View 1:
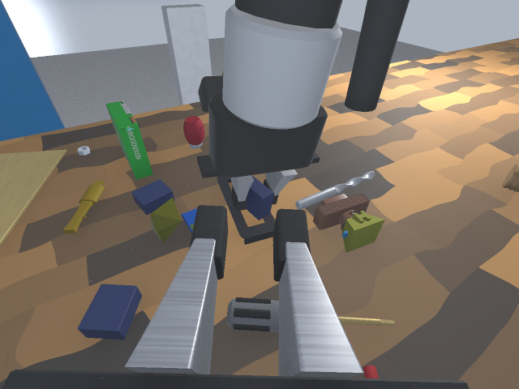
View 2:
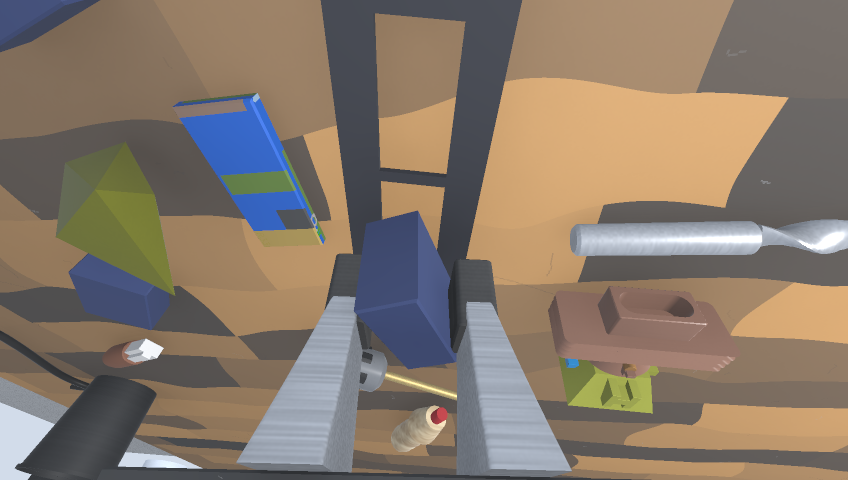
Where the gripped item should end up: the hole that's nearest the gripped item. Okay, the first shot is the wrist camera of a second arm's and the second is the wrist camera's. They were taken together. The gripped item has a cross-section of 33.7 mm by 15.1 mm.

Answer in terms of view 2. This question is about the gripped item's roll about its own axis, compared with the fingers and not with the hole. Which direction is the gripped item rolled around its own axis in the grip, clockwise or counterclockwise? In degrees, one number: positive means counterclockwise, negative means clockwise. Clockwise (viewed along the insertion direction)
+22
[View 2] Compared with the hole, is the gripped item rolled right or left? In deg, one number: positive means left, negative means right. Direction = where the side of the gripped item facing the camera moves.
+22
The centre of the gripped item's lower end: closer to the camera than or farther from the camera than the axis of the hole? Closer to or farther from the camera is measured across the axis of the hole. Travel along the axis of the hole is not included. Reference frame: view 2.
farther
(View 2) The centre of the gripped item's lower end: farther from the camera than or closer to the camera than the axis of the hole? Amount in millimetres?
farther, 1.6 mm
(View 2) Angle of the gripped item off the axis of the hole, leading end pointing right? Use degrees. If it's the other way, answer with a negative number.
-6
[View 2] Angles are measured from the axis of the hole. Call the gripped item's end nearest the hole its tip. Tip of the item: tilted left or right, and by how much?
Left by 6°
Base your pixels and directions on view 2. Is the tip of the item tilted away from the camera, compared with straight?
No
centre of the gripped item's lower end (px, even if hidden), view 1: (253, 207)
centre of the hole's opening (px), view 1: (250, 212)
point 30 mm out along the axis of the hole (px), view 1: (250, 189)
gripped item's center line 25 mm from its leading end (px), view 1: (256, 188)
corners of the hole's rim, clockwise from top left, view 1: (236, 202), (253, 198), (265, 222), (248, 227)
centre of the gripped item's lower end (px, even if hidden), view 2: (412, 253)
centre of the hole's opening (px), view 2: (410, 231)
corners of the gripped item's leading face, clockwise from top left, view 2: (369, 223), (416, 210), (449, 278), (409, 286)
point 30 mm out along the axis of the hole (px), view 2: (396, 312)
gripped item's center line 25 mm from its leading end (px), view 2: (411, 327)
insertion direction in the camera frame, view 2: [0.09, -0.70, 0.70]
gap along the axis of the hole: 7.5 mm
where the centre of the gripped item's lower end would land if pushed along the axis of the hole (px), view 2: (415, 236)
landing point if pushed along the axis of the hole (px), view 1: (253, 212)
